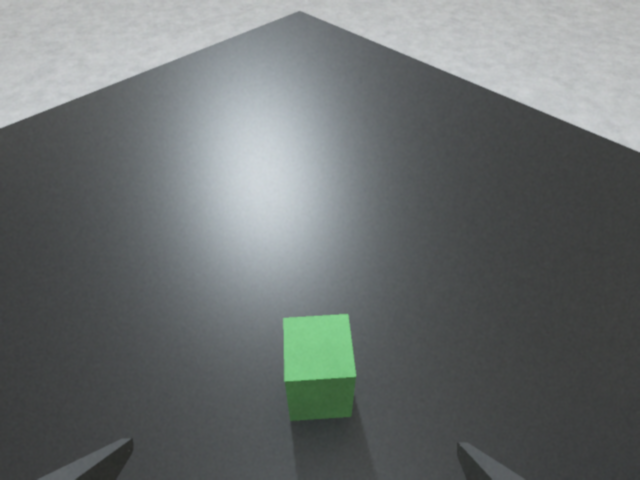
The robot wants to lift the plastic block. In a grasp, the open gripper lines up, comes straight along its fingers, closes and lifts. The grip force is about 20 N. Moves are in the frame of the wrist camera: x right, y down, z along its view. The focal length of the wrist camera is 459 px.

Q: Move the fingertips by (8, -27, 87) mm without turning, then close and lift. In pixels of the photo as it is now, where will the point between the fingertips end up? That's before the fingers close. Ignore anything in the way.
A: (319, 321)

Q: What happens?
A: It's held firmly, and lifts cleanly.

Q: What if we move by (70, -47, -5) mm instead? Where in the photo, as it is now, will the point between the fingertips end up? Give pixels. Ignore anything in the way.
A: (507, 309)

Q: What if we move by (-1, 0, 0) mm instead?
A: (290, 446)

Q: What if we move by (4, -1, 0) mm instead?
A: (304, 443)

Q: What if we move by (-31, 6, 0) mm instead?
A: (202, 463)

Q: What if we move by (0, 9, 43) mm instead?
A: (300, 422)
